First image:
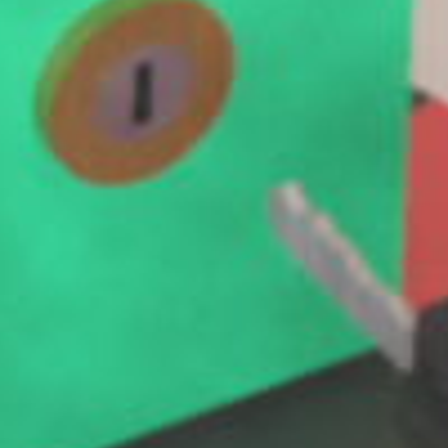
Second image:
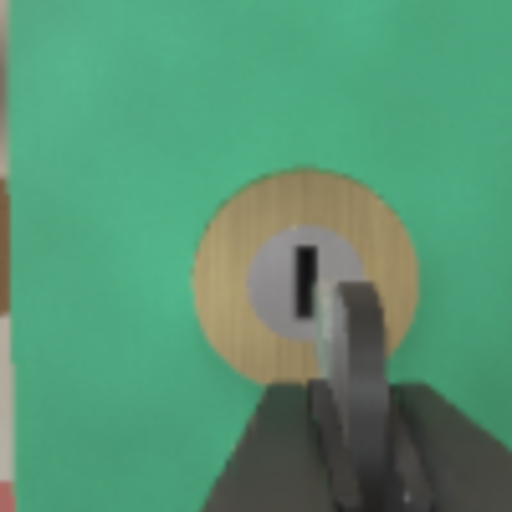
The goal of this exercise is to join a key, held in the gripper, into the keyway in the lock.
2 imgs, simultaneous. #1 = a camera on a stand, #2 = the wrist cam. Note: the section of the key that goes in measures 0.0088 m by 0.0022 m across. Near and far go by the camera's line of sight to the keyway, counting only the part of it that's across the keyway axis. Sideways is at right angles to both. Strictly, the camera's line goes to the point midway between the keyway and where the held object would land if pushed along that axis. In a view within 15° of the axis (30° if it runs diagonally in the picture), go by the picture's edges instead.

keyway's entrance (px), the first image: (142, 93)
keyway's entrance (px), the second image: (306, 283)
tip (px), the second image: (324, 308)
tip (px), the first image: (274, 197)
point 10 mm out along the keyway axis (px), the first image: (182, 133)
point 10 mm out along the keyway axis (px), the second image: (311, 301)
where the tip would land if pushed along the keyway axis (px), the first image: (142, 66)
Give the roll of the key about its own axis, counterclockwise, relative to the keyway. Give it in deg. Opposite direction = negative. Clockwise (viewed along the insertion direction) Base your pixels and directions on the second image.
0
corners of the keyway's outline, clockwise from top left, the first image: (133, 66), (152, 60), (151, 120), (132, 126)
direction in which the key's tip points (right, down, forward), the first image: [-0.49, -0.43, 0.76]
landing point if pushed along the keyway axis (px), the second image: (306, 250)
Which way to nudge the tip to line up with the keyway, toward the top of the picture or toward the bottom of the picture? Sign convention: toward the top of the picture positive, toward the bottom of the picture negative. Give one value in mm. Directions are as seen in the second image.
-4.2
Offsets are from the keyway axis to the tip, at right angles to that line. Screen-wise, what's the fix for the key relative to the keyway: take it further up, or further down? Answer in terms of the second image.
Take it further down on the screen.
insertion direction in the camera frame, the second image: [0.00, -0.29, 0.96]
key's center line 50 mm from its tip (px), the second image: (359, 444)
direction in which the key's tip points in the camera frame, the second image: [0.02, -0.30, 0.95]
